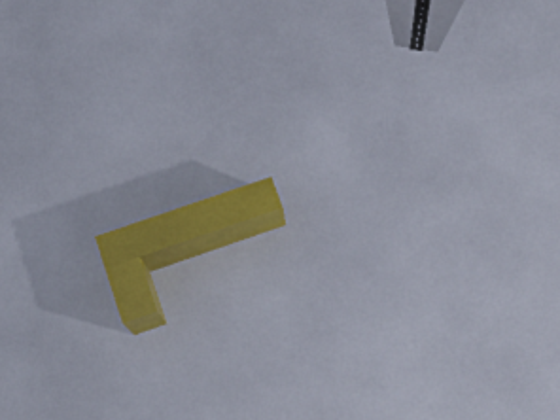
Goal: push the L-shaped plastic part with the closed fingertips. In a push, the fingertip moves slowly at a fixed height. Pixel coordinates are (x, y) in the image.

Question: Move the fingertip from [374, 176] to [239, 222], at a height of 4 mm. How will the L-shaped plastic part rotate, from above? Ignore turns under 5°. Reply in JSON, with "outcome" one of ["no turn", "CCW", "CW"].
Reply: {"outcome": "no turn"}
